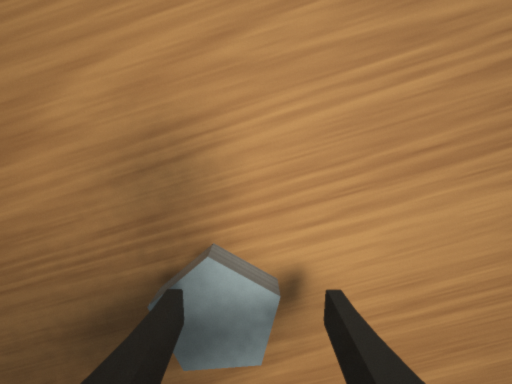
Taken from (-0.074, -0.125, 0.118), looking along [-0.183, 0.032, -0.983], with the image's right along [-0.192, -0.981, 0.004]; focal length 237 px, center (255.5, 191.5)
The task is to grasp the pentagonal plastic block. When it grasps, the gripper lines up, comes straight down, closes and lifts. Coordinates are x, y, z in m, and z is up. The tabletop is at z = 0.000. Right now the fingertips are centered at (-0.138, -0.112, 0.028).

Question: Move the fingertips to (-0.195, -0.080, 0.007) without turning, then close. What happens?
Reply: The fingers miss it, and close on air.

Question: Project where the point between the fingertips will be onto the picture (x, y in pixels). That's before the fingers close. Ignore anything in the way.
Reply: (219, 380)

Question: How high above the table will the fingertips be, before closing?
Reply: 0.007 m
